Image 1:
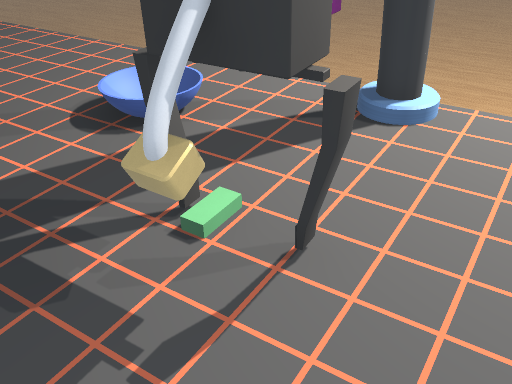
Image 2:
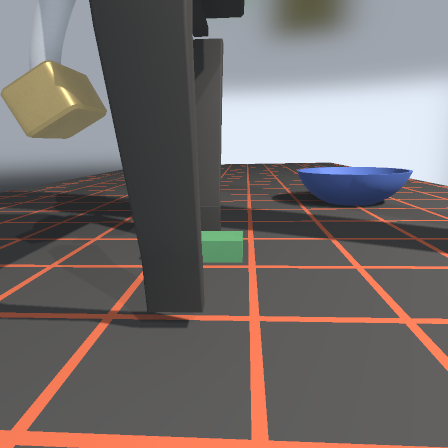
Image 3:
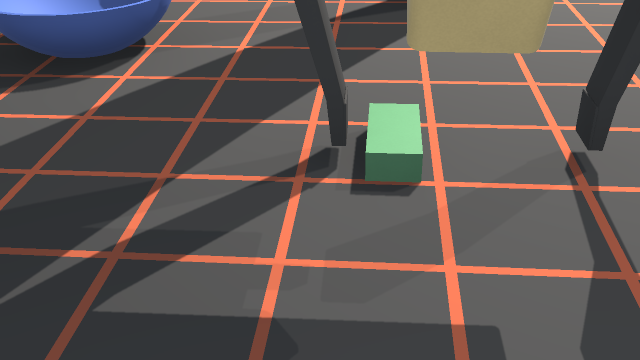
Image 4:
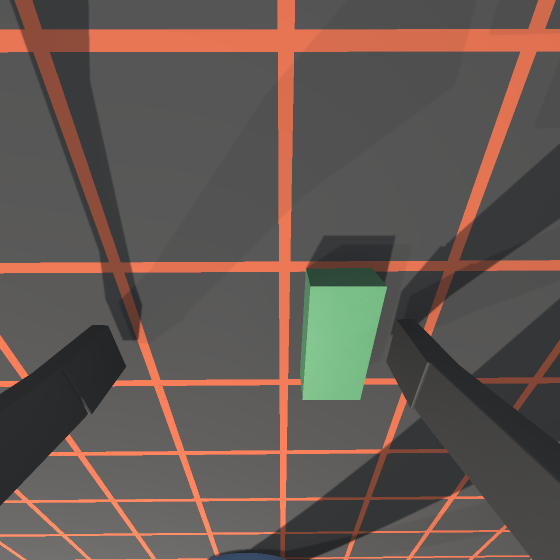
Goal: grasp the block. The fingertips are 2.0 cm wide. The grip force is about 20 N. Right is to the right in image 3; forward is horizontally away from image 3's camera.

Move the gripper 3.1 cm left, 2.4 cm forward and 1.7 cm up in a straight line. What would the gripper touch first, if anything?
Nothing
